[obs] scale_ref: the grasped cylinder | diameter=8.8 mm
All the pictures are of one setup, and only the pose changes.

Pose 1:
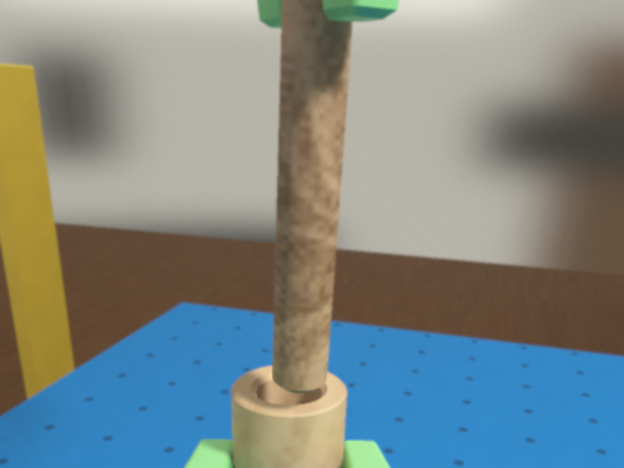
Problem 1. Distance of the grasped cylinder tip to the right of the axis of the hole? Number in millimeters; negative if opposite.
1.6
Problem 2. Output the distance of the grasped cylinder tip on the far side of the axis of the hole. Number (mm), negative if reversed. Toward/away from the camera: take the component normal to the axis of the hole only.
-7.2
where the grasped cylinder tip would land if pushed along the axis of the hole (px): (298,406)

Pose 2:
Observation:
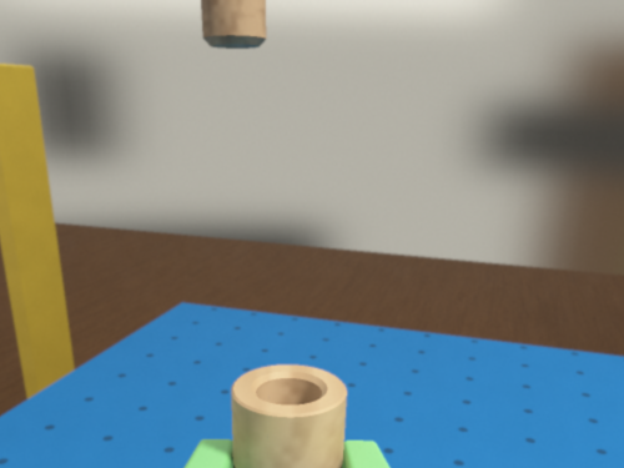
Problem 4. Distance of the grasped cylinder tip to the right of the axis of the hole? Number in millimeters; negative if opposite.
-8.3
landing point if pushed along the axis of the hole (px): (241,386)

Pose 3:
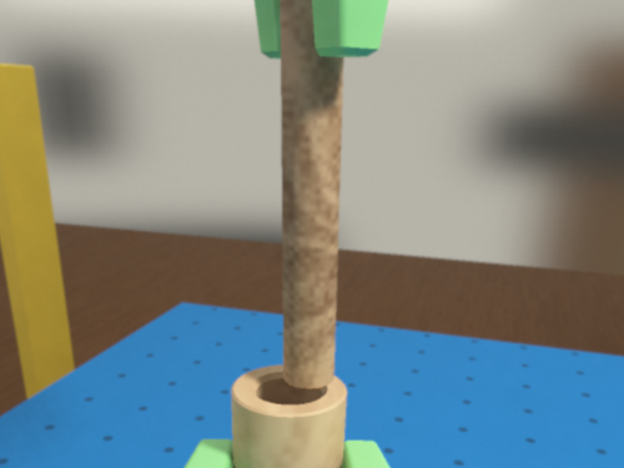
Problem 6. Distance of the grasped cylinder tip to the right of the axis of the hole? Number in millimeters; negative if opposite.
3.4
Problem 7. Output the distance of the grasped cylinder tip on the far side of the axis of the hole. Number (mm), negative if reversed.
0.5
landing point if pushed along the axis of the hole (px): (308,386)

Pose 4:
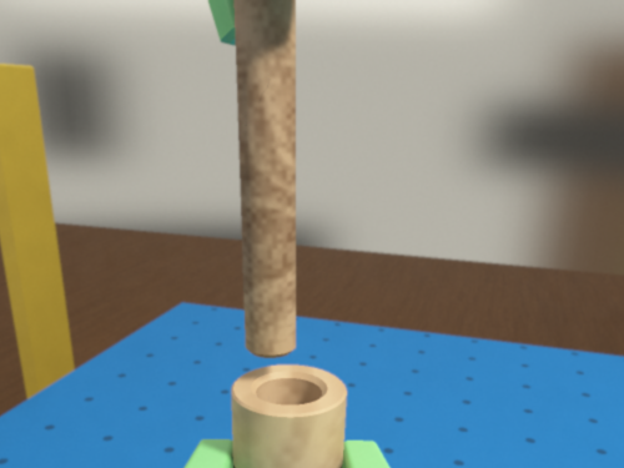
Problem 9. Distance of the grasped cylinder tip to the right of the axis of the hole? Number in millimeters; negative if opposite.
-3.3
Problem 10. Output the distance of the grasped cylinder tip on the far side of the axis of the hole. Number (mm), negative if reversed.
2.7
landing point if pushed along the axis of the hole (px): (270,380)

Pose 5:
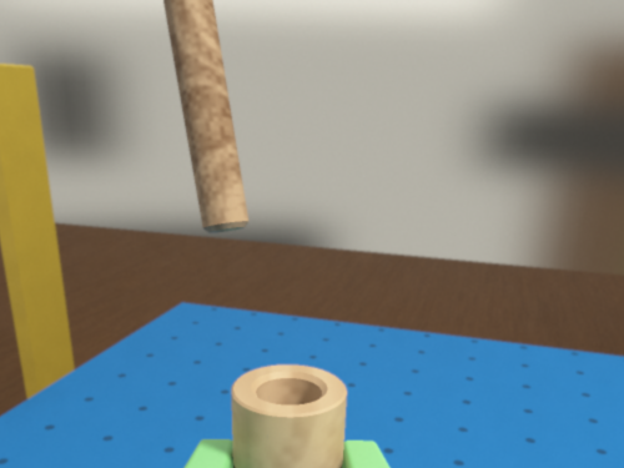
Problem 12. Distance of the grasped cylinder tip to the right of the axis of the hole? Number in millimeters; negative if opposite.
-11.1
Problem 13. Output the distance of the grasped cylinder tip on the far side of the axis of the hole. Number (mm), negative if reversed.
21.3
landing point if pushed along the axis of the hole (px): (229,341)
